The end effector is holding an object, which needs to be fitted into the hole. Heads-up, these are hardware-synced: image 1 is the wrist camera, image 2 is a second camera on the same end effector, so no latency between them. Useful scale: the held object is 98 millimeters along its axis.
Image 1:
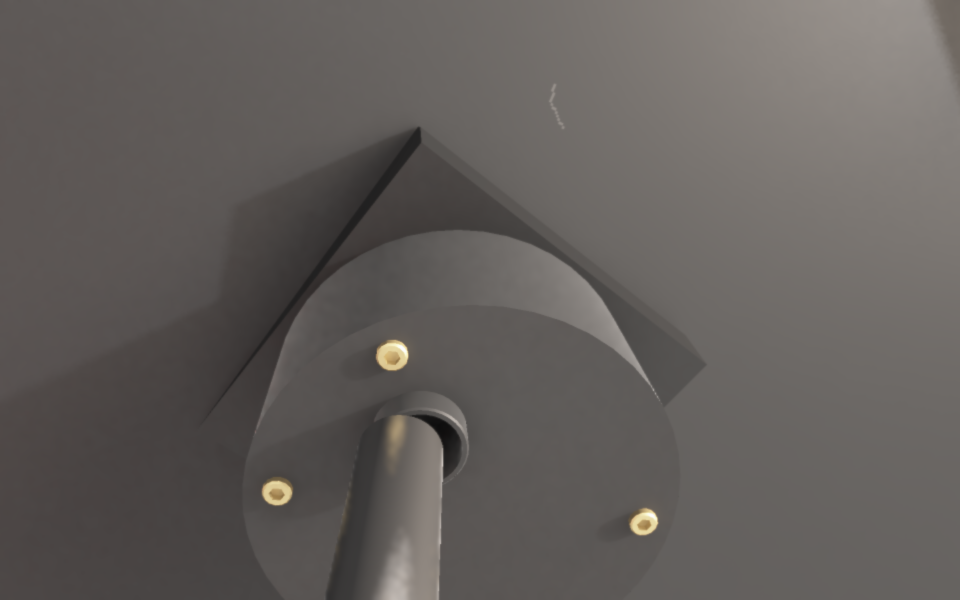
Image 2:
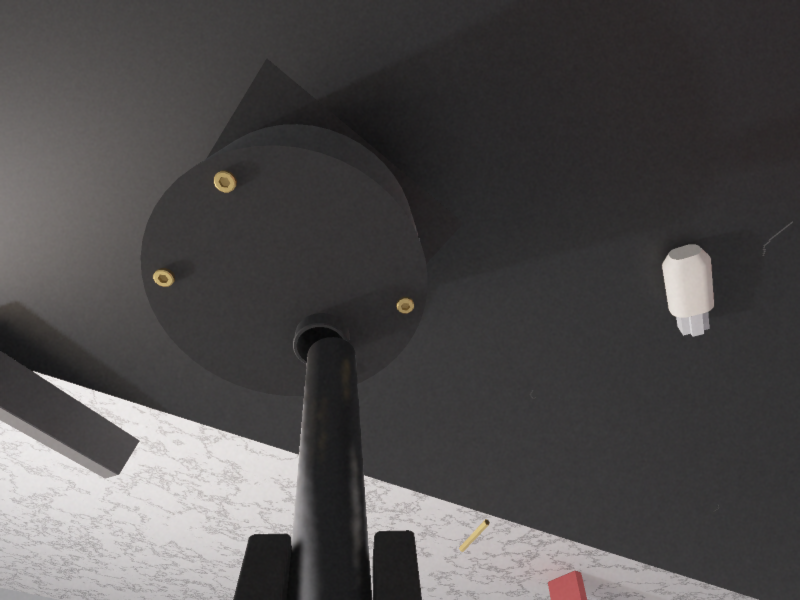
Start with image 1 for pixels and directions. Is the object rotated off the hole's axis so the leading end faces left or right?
Right
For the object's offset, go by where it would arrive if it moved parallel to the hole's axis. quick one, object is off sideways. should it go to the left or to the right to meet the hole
to the right
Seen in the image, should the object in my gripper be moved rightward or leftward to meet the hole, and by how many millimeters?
Rightward, 4.0 mm
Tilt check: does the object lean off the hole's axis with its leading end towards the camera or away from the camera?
Away
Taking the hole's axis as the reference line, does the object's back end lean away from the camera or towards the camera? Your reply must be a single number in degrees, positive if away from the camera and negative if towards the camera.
-2
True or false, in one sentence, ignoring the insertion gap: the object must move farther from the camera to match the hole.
True, it must move farther from the camera.
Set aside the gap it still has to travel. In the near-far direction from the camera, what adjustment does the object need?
Move it farther from the camera.
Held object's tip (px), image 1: (400, 452)
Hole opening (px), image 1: (420, 450)
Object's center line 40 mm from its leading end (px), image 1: (382, 594)
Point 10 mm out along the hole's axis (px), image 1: (420, 480)
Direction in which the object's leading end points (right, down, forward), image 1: [-0.03, -0.37, 0.93]
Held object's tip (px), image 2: (331, 356)
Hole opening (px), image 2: (320, 346)
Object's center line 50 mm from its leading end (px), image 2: (330, 478)
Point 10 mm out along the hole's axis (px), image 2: (318, 364)
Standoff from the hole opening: 3.3 mm
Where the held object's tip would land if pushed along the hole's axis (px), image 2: (332, 351)
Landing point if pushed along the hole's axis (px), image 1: (400, 443)
